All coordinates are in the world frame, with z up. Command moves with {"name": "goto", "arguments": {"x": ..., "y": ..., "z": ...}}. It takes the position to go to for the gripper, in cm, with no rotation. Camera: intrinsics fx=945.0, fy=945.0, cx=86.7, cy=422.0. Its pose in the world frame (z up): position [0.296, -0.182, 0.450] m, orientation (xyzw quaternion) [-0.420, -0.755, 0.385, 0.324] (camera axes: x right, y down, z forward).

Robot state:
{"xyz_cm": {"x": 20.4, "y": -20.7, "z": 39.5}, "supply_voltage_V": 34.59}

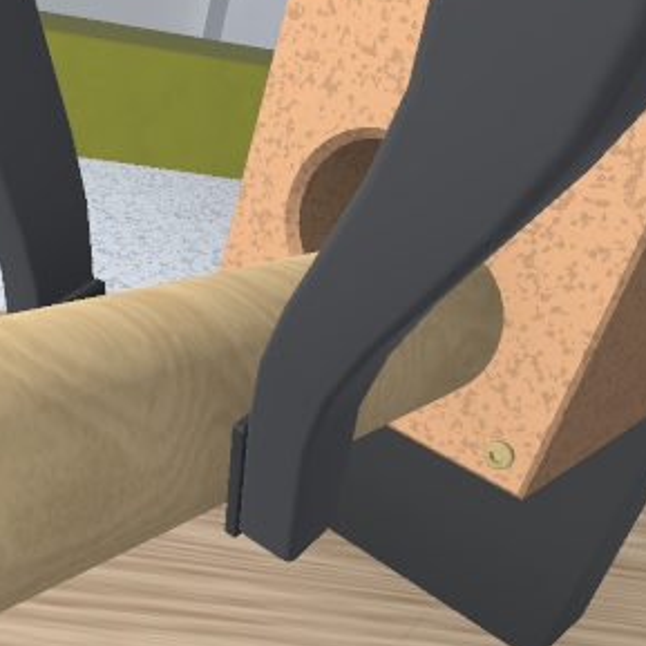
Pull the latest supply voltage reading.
34.59 V
